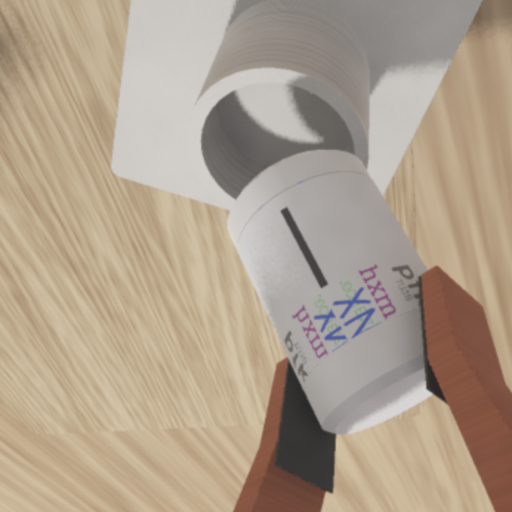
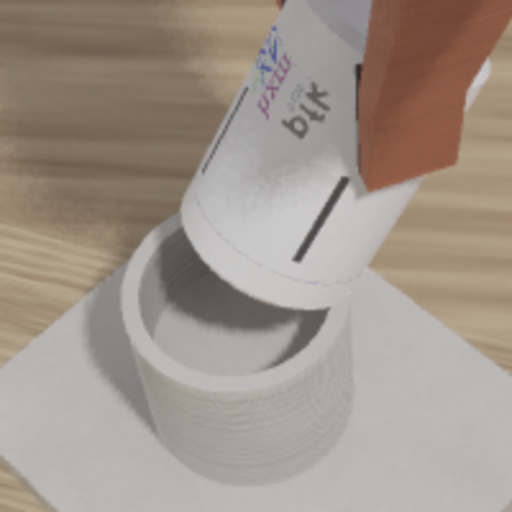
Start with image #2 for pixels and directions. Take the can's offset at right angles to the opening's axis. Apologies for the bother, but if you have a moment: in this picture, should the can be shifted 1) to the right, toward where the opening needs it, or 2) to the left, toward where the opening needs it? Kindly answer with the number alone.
2

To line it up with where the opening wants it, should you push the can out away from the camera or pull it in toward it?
Pull in

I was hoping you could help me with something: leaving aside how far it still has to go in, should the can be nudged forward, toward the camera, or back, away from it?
forward

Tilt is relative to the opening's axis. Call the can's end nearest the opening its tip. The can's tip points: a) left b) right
a

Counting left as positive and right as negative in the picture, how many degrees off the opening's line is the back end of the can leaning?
-31°

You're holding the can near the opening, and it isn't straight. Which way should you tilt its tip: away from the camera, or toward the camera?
away
